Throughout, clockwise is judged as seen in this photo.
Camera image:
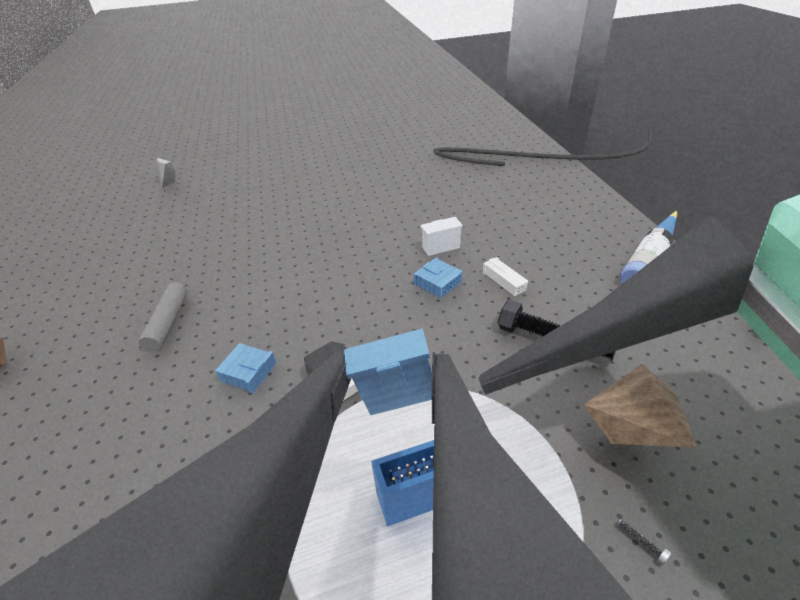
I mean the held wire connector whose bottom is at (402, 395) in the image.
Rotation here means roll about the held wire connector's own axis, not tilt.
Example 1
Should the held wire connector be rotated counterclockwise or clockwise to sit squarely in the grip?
clockwise
